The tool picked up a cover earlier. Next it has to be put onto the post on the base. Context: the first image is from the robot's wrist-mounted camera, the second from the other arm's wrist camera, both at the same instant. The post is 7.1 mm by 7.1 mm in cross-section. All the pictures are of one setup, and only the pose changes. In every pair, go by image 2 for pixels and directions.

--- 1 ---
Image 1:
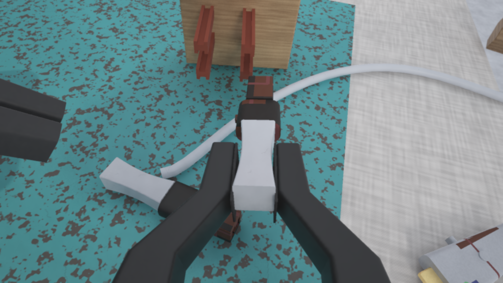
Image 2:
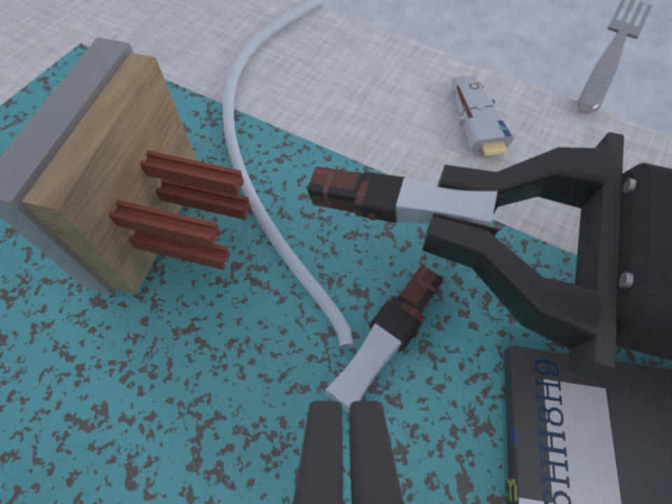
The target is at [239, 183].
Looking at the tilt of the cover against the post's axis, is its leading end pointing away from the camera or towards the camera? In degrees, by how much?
away, 10 degrees
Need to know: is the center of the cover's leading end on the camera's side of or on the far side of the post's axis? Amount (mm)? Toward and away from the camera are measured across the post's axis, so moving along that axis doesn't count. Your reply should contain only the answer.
far side, 3.8 mm
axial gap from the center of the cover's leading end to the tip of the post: 27.9 mm

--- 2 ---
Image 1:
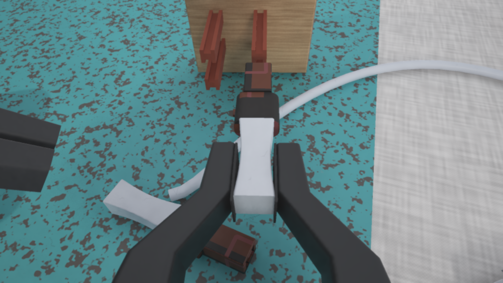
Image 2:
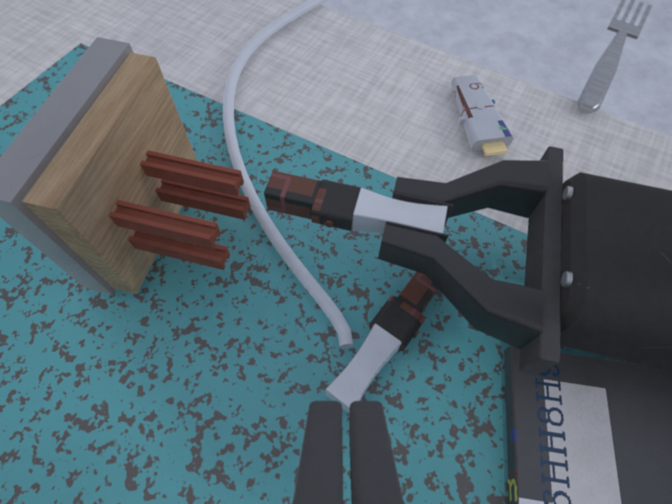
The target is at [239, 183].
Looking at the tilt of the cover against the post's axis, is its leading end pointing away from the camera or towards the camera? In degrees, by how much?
0 degrees
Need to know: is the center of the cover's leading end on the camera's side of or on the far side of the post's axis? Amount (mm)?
0.0 mm
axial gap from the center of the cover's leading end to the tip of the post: 12.3 mm

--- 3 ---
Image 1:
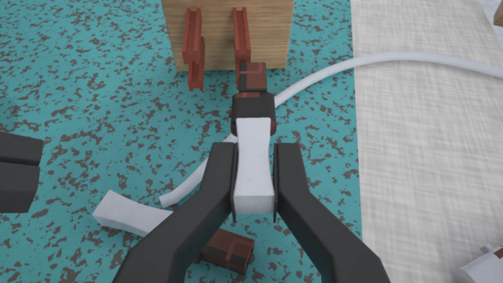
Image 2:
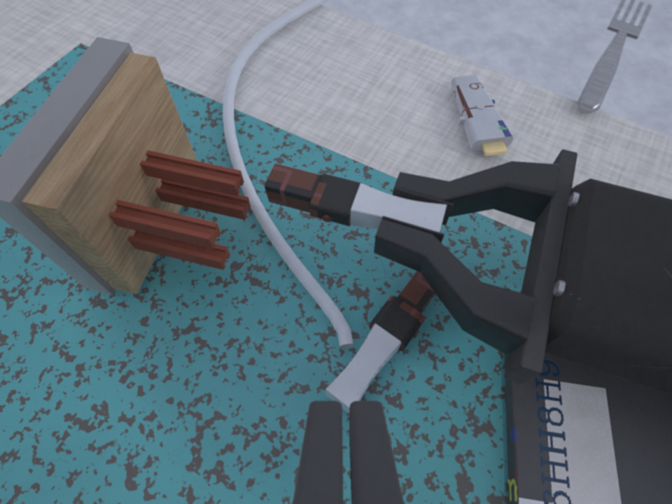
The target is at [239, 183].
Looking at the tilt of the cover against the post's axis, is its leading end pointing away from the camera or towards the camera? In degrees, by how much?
away, 4 degrees
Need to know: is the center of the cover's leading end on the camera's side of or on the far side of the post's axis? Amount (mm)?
far side, 2.3 mm
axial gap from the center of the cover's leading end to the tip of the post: 11.7 mm
